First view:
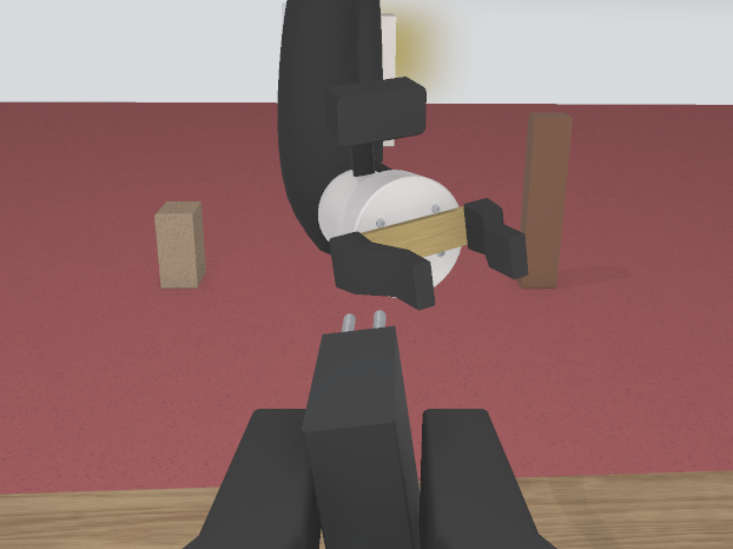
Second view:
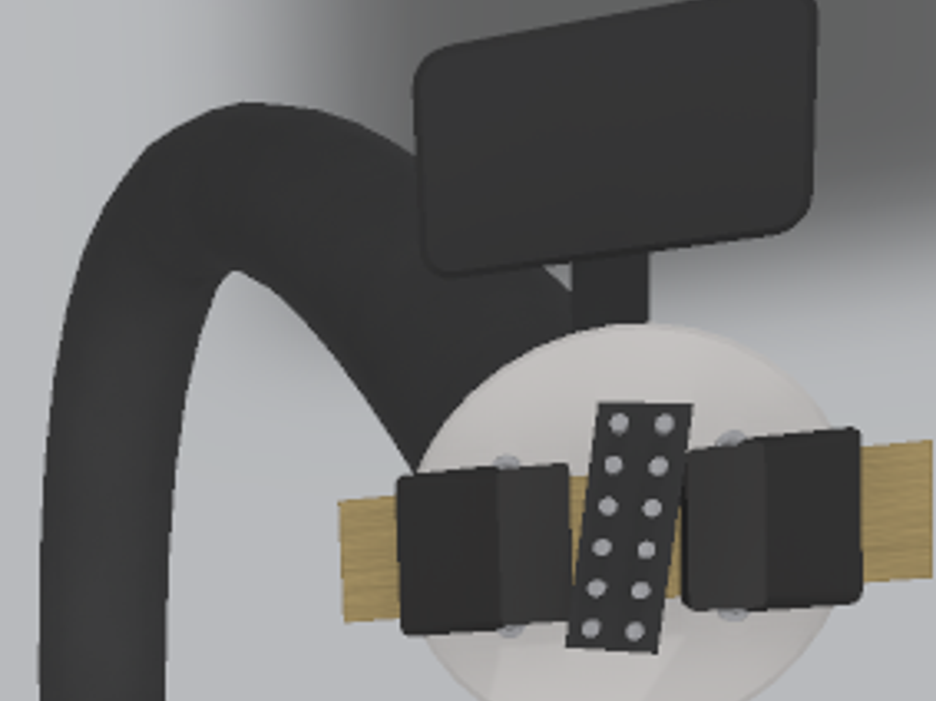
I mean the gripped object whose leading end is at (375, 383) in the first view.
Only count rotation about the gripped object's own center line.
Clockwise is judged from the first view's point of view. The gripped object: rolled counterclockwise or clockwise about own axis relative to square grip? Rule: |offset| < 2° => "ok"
Counterclockwise
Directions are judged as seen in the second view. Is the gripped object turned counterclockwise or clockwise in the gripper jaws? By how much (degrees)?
Clockwise, 9°
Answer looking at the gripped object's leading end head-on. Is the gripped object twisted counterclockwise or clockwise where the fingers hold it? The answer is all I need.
Clockwise
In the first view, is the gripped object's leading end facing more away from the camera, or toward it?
Away
